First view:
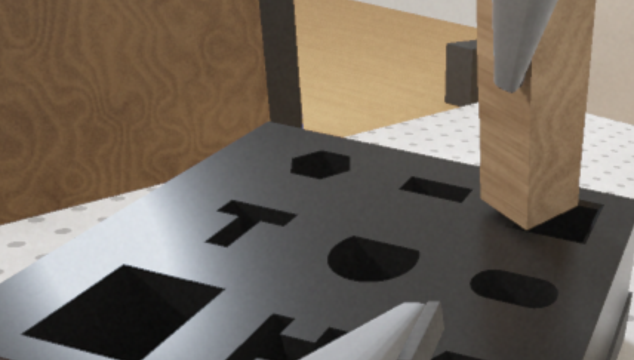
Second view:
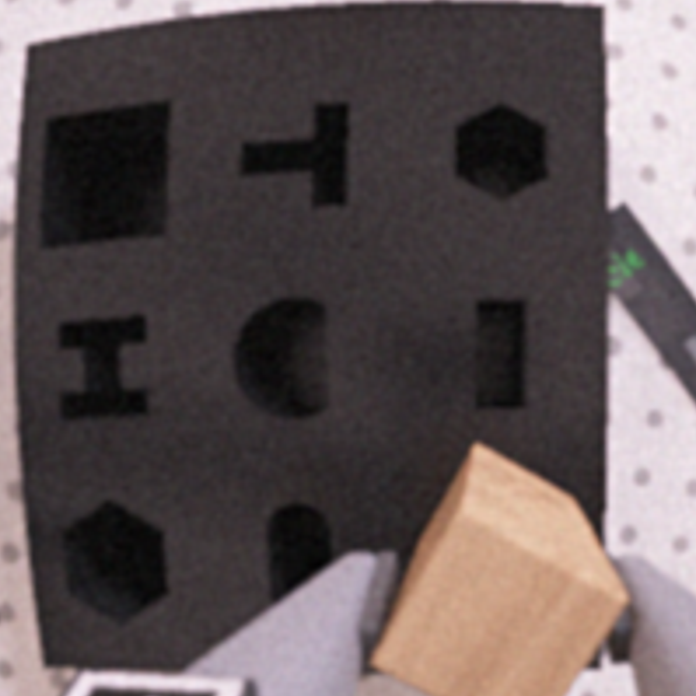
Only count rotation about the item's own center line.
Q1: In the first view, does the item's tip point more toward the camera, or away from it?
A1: Away

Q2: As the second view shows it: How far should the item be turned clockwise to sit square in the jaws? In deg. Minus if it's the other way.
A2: -30

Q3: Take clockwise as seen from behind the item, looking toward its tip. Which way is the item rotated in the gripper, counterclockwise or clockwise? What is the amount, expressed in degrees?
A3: Clockwise, 30°

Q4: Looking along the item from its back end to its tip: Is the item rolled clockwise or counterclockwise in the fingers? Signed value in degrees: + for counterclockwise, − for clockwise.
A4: -30
